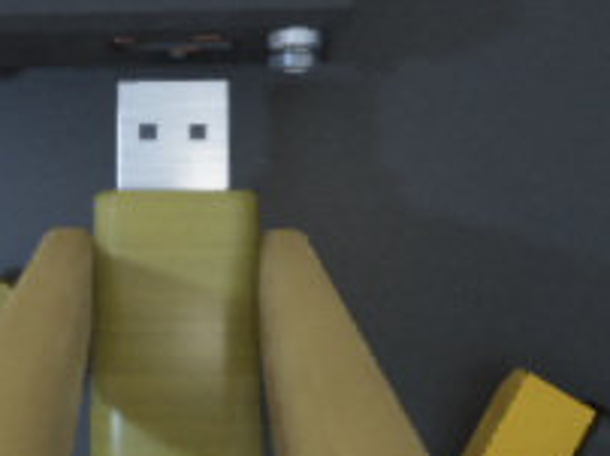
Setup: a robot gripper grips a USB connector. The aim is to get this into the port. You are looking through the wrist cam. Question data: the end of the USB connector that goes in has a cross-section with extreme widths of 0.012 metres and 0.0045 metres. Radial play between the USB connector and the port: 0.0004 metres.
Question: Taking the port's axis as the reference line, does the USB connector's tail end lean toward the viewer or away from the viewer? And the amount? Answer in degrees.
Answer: 0.1° toward
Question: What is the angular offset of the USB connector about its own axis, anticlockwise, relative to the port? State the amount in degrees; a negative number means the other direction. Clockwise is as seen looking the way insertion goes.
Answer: 0.0
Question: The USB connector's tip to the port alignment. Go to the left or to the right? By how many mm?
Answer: 0 mm
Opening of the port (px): (173, 44)
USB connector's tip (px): (174, 82)
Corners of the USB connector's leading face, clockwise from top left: (117, 80), (228, 78), (229, 84), (123, 86)
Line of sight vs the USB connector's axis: 81.5°
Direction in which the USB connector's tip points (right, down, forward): [-0.01, -0.99, 0.16]
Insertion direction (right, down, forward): [0.00, -0.99, 0.16]
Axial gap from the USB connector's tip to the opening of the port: 4 mm
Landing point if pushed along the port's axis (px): (174, 44)
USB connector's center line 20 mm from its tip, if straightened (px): (174, 266)
